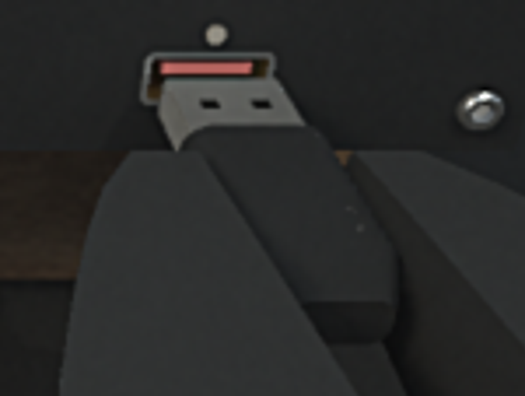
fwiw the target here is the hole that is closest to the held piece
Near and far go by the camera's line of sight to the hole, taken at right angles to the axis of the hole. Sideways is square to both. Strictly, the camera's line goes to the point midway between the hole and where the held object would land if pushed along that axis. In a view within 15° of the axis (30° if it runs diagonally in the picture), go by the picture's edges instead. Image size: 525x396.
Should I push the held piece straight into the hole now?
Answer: Yes. It's lined up and straight, so push it straight in.
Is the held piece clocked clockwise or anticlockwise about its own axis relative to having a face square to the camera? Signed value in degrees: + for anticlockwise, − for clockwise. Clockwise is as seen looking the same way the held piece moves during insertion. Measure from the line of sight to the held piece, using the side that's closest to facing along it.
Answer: -33
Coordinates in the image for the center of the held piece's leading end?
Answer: x=217, y=96
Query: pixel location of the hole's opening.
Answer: x=207, y=78
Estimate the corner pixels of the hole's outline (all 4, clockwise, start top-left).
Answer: x=152, y=57, x=270, y=57, x=261, y=99, x=145, y=99
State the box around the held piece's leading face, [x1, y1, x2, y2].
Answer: [157, 77, 277, 114]
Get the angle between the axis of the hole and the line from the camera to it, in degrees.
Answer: 33°
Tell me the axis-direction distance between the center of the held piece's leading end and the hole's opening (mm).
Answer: 3.8 mm
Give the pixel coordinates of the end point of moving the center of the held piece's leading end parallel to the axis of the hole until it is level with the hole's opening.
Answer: x=207, y=79
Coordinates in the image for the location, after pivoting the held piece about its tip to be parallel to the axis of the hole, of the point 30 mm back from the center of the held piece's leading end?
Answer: x=305, y=258
